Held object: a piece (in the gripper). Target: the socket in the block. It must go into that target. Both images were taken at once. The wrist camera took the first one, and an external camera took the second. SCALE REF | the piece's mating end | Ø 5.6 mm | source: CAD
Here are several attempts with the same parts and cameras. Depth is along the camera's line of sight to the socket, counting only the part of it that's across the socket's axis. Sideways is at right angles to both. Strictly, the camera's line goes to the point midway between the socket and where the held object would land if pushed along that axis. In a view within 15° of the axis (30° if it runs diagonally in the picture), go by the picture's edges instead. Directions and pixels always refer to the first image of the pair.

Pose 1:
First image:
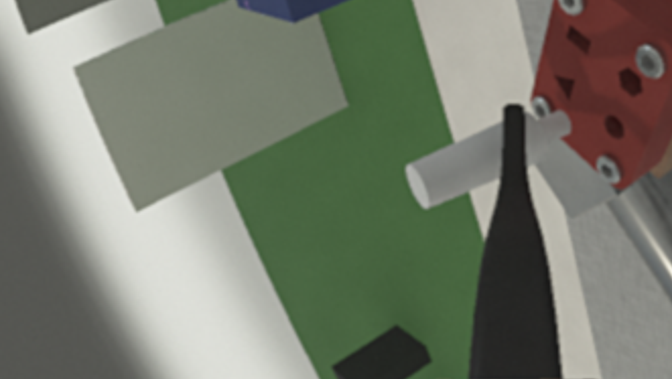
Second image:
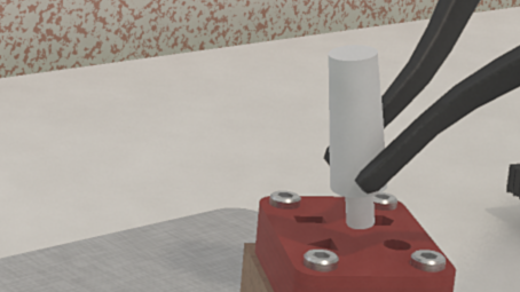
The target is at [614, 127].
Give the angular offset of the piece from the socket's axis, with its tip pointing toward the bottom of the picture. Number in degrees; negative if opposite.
7
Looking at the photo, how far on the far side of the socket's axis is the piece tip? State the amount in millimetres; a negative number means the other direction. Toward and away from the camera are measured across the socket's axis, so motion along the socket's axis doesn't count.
6.7
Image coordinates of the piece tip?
[563, 121]

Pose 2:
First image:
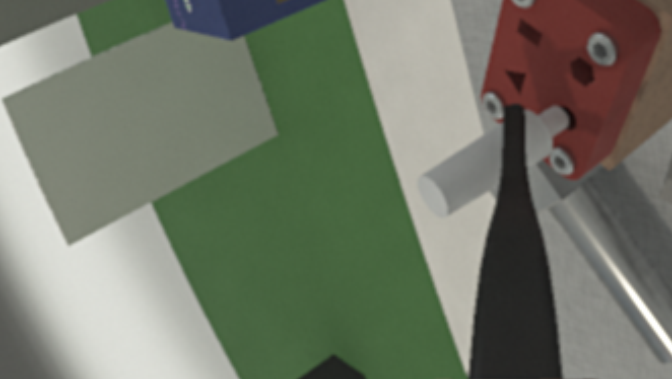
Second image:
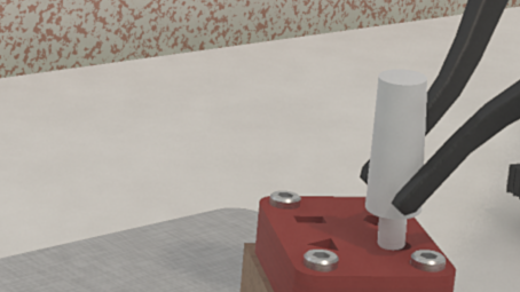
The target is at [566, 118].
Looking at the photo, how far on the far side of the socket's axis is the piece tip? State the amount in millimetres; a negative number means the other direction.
1.2
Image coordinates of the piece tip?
[559, 117]

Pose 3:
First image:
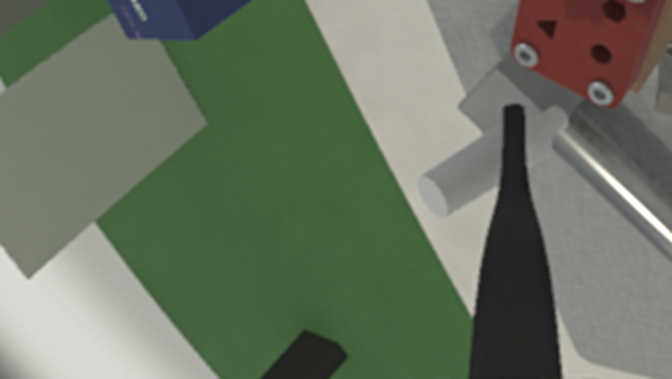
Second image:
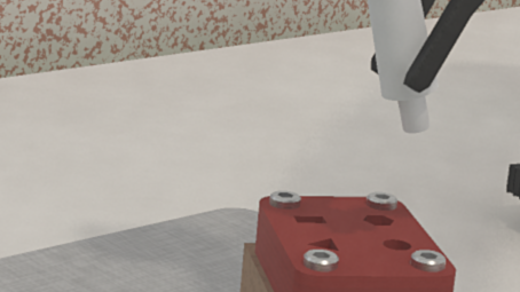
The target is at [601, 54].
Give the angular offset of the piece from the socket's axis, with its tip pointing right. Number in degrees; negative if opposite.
16
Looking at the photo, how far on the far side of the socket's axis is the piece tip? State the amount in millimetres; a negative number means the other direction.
-0.6
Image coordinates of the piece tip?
[559, 117]

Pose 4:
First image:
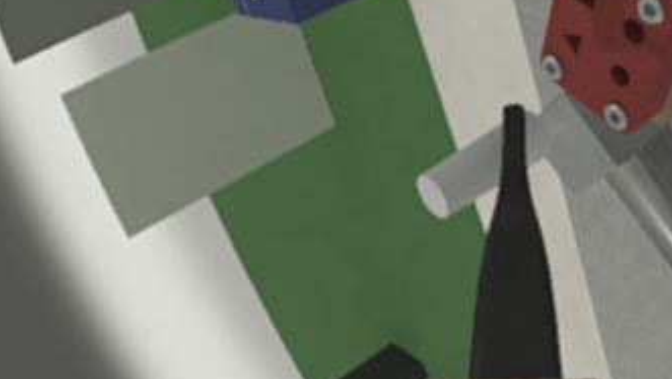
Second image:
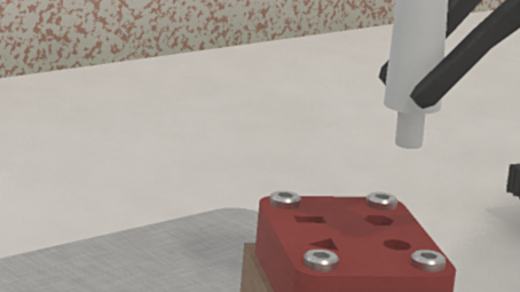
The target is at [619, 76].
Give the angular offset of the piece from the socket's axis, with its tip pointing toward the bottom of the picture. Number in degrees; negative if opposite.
1
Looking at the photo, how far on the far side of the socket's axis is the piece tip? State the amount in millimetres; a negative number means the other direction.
0.1
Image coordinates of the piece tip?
[559, 117]

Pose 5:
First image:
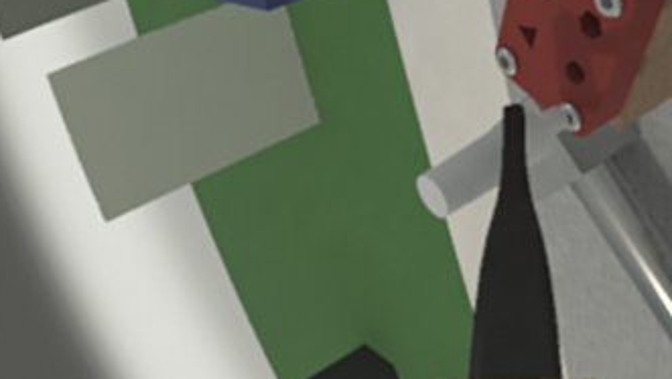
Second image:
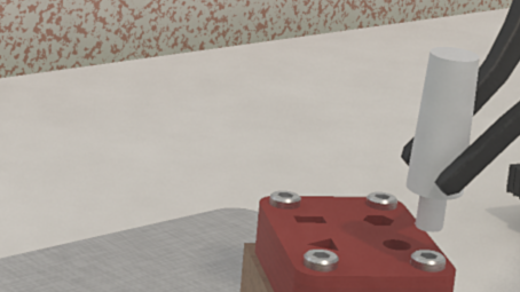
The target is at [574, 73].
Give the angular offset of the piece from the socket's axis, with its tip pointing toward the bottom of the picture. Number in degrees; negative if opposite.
-2
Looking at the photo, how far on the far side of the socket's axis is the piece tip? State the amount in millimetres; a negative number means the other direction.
4.0
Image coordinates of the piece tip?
[559, 117]
